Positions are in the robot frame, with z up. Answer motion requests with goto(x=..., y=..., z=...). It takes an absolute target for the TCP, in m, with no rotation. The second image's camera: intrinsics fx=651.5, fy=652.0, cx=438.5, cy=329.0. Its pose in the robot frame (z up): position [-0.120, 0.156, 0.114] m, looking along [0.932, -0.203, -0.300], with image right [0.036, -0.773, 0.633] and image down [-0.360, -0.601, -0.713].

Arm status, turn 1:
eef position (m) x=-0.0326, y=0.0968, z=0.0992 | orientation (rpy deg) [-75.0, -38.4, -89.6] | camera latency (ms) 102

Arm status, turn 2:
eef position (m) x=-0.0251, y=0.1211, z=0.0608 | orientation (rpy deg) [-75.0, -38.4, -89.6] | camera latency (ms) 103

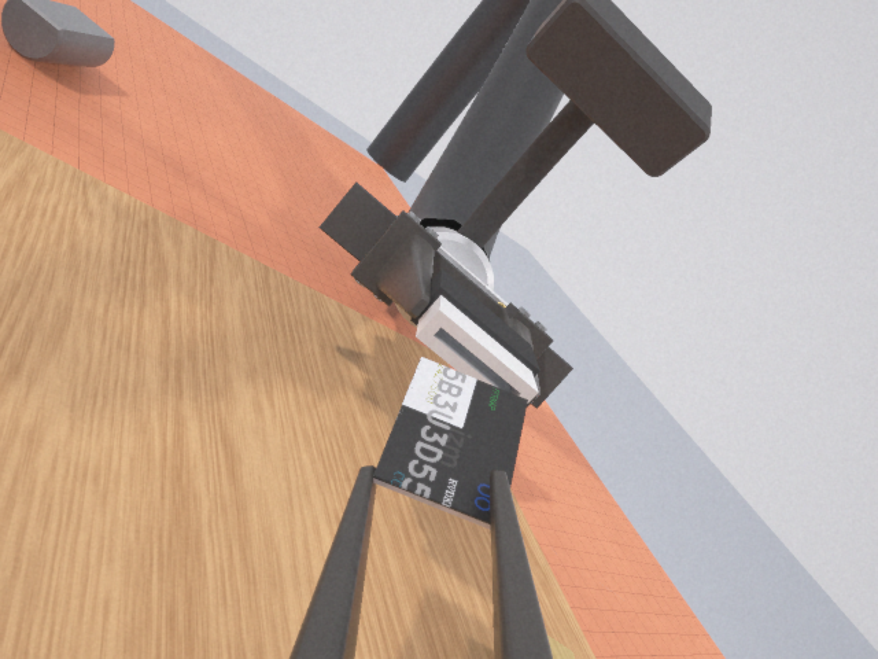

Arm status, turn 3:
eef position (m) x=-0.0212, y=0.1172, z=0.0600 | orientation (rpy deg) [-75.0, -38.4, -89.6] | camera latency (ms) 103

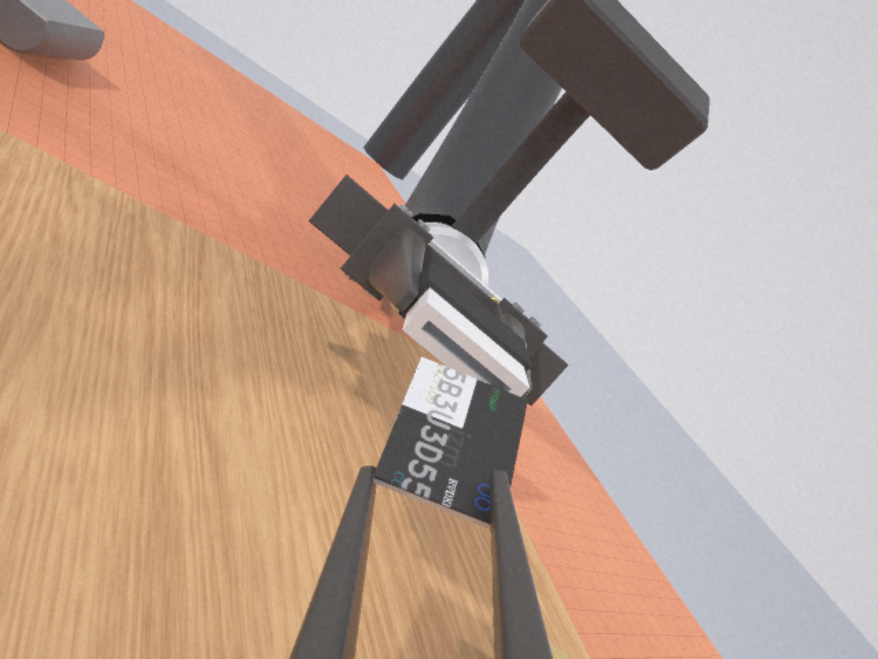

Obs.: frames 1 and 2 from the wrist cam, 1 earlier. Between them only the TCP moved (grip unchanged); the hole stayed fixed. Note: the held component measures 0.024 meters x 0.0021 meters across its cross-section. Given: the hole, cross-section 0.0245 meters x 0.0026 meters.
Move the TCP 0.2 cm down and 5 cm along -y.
goto(x=-0.0212, y=0.0672, z=0.0580)
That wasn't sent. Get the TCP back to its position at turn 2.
goto(x=-0.0251, y=0.1211, z=0.0608)
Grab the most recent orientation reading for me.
[-75.0, -38.4, -89.6]
